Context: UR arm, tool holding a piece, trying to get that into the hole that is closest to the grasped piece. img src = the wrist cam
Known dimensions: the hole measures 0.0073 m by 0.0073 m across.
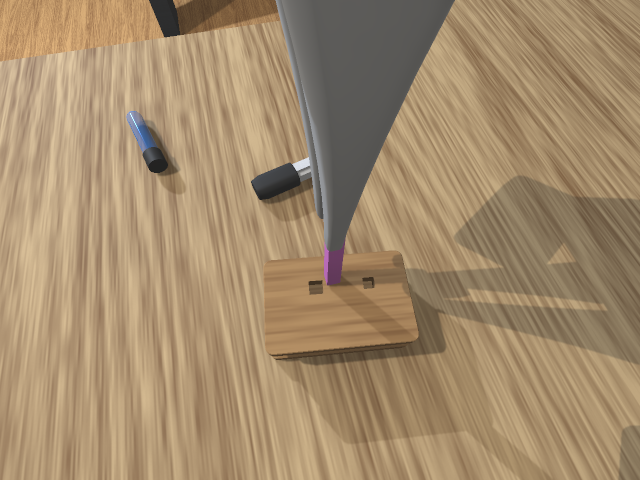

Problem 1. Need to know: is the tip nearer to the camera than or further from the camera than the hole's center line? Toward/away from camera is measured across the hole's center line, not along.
Further
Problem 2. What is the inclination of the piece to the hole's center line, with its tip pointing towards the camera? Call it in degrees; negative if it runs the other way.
8
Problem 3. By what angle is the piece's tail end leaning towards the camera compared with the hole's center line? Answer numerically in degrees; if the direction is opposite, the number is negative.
-8
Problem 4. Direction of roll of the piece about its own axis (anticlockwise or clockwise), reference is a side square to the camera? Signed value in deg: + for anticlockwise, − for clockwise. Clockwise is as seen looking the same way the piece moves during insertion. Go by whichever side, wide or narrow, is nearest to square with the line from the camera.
19
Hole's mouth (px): (315, 287)
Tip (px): (331, 278)
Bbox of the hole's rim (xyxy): [308, 280, 323, 294]
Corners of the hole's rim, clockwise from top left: (308, 281), (322, 280), (323, 293), (309, 294)
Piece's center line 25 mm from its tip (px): (333, 253)
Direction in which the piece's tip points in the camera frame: [0.00, 0.56, 0.83]
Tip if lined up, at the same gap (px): (315, 287)
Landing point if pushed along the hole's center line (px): (331, 278)
